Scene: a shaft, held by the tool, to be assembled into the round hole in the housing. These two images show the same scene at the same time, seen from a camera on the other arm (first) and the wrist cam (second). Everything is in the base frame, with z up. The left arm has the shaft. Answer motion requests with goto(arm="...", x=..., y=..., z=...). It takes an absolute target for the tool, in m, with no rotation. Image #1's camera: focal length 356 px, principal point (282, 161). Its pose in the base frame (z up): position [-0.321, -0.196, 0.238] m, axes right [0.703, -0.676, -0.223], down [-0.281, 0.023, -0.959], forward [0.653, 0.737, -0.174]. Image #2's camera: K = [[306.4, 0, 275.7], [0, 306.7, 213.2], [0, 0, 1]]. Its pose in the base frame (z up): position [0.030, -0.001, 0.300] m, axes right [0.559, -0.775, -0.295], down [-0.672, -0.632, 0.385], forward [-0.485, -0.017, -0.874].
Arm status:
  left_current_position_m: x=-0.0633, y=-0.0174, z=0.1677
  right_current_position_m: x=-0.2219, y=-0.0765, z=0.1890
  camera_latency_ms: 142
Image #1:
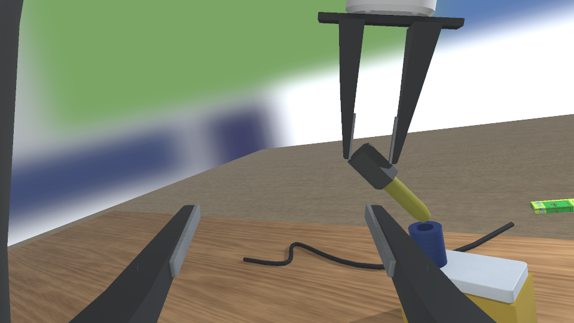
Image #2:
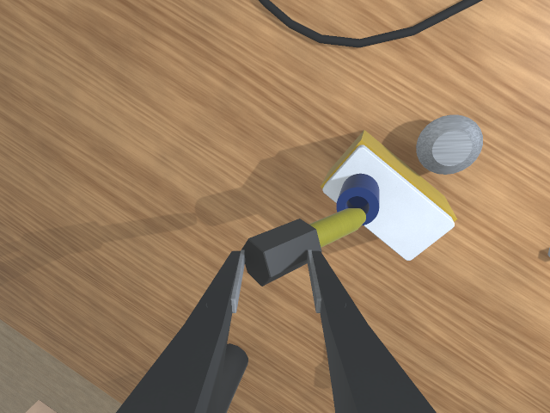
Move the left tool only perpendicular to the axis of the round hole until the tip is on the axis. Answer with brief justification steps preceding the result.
Now at x=-0.0633, y=-0.0174, z=0.1677
Move by x=0.0006, y=0.0032, z=0.0000
x: -0.0633 + 0.0006 = -0.0627
y: -0.0174 + 0.0032 = -0.0142
z: 0.1677 + 0.0000 = 0.1677
=> goto(arm="left", x=-0.0627, y=-0.0142, z=0.1677)
